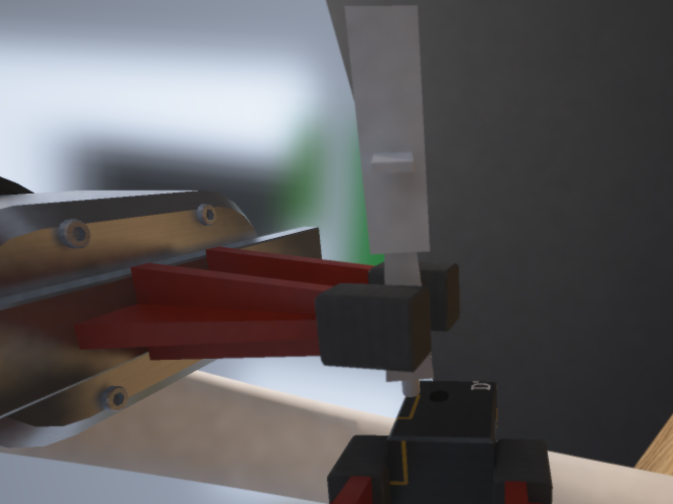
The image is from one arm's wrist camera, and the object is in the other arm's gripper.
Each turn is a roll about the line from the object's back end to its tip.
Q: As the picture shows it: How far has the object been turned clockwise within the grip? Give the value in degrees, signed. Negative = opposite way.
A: -19.7

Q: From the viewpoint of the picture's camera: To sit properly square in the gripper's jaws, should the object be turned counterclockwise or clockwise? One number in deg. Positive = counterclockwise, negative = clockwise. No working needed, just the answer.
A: -19.7

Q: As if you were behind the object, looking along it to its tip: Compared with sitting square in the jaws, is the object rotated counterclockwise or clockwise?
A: counterclockwise

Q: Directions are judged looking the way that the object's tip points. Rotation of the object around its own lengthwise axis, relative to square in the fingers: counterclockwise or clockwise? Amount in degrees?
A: counterclockwise, 19.7°
